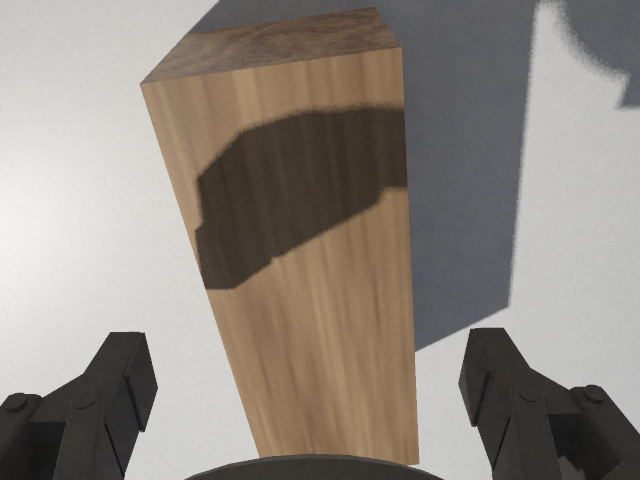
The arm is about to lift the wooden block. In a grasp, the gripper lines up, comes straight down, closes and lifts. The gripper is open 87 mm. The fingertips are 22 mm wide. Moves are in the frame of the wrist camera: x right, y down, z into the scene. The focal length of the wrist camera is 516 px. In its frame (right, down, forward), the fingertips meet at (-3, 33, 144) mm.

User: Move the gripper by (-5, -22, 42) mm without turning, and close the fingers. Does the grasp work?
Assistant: Yes

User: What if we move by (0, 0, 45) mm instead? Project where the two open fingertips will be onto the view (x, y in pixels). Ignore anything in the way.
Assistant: (192, 330) and (429, 328)

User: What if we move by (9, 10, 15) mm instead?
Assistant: (198, 382) and (479, 378)

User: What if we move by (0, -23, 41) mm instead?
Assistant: (189, 269) and (431, 267)

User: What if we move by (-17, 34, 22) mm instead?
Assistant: (120, 450) and (390, 445)
